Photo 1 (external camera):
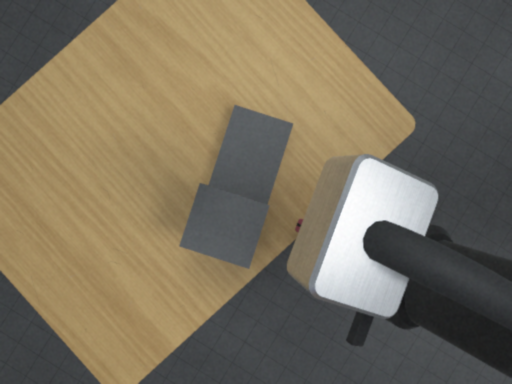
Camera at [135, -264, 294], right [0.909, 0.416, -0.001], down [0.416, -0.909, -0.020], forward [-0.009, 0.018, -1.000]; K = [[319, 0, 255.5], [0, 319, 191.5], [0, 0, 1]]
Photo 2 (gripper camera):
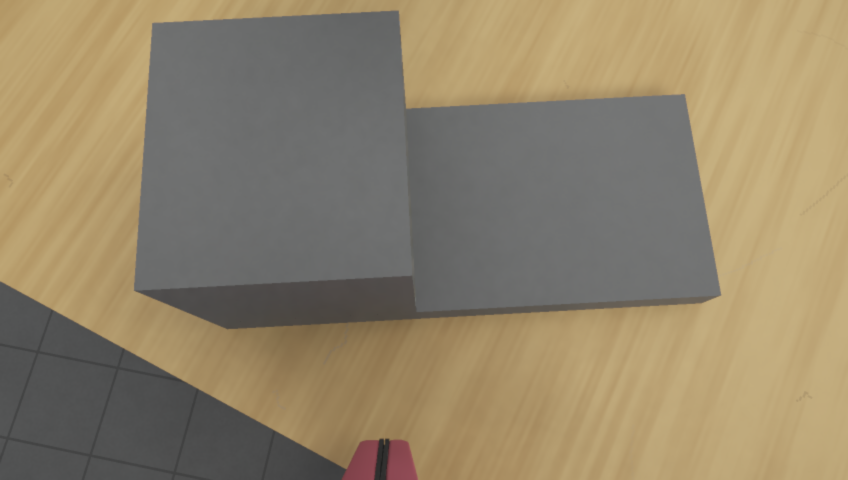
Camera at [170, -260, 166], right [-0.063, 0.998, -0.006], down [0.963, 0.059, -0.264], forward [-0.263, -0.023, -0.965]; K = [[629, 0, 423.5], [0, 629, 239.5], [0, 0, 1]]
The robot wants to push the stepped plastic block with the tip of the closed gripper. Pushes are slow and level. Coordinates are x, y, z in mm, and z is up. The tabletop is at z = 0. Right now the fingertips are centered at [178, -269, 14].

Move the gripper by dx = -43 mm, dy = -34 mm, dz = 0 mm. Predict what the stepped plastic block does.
It slides, and turns clockwise by about 15° (seen from above).

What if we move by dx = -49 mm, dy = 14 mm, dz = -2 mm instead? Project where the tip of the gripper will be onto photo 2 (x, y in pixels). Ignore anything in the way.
[455, 248]
